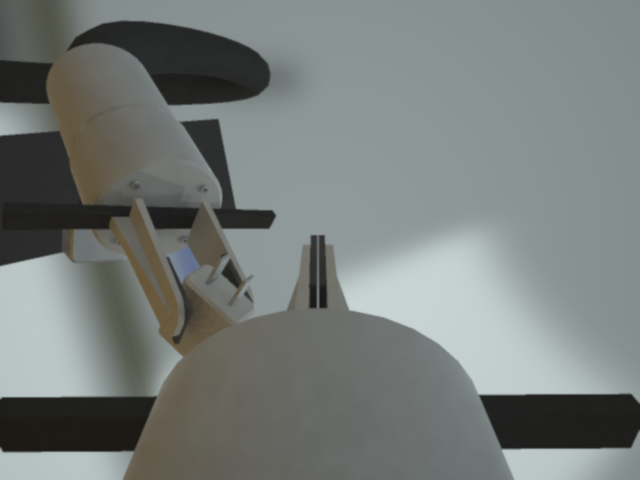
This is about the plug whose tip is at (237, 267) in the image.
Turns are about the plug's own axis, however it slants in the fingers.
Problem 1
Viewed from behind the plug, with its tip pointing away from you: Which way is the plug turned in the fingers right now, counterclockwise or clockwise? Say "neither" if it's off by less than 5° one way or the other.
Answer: Clockwise
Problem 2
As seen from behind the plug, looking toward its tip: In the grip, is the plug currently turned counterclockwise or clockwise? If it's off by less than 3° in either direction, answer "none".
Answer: Clockwise
